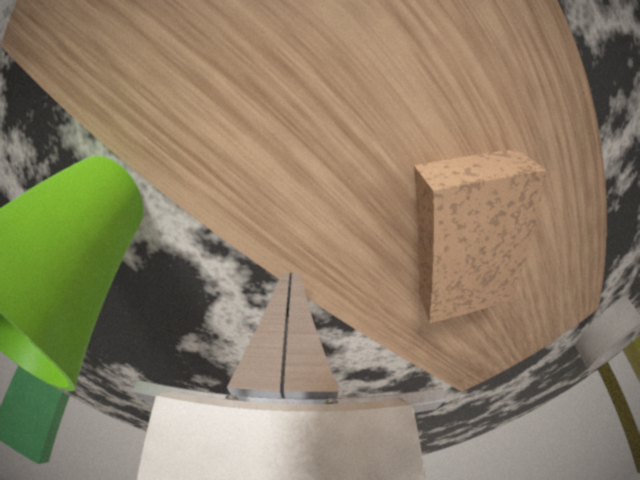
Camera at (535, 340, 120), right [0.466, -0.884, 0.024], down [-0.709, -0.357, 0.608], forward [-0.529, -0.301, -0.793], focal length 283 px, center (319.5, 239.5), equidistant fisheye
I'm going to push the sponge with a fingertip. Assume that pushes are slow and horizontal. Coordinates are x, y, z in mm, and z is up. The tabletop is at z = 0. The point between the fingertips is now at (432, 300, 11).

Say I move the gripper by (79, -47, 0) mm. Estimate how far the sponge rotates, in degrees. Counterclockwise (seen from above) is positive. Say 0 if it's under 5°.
-20

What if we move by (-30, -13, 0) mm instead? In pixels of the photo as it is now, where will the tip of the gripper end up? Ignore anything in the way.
(291, 315)

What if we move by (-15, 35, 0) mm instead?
(224, 275)

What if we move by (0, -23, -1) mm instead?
(327, 289)

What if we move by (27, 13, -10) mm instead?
(291, 222)
